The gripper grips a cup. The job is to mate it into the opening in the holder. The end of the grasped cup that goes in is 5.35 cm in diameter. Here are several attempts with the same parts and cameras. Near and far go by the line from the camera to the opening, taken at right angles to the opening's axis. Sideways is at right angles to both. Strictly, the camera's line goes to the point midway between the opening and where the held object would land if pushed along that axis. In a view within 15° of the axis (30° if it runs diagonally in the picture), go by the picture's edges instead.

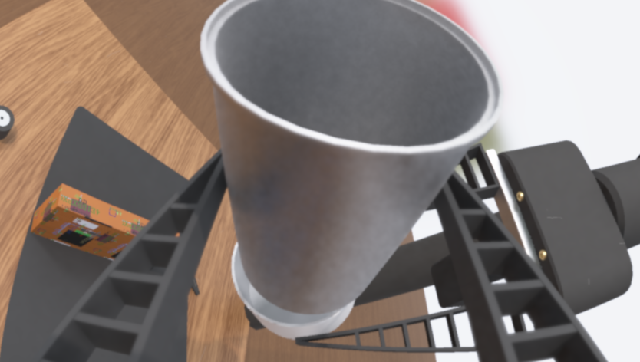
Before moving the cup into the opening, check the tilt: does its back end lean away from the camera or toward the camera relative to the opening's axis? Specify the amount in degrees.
Away, 3°
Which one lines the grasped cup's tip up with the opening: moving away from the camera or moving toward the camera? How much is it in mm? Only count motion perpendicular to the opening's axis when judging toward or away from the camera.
Away, 2 mm
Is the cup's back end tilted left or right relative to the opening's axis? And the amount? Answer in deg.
Right, 9°

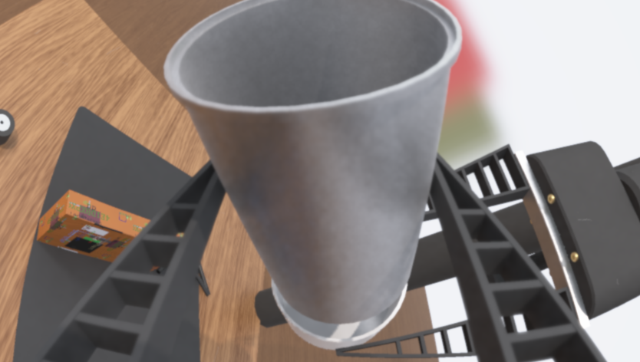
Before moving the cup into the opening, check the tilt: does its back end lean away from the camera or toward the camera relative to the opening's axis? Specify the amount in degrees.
Away, 10°
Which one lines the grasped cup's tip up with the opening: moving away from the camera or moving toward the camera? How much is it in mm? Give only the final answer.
Toward, 1 mm
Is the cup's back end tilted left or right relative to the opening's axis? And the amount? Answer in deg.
Left, 8°

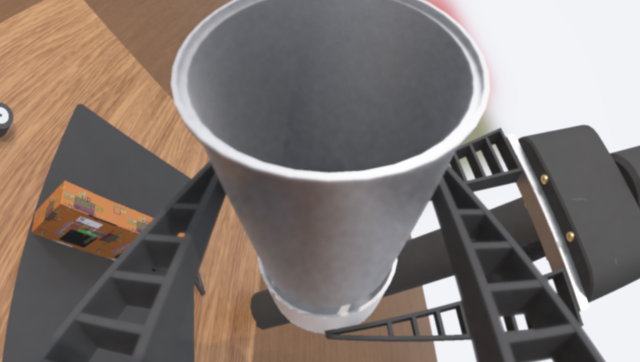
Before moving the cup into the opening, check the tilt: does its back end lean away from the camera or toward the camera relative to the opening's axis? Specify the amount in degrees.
0°
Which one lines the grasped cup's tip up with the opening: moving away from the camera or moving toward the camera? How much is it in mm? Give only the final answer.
0 mm
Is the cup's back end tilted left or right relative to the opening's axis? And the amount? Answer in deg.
0°

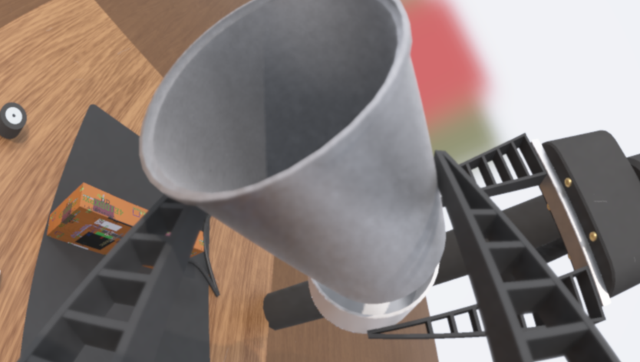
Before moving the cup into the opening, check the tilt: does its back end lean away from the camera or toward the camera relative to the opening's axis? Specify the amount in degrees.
Toward, 9°
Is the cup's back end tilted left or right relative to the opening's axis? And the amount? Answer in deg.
Left, 21°

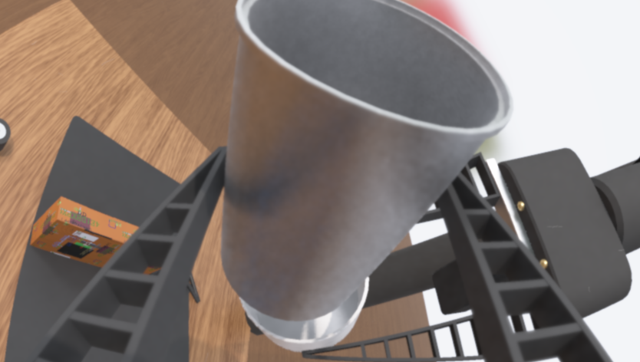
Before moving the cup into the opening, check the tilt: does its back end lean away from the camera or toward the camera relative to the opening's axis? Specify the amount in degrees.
Away, 5°
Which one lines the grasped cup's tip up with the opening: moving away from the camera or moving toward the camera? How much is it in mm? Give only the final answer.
Toward, 2 mm
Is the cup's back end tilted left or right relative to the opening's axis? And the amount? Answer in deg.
Right, 18°
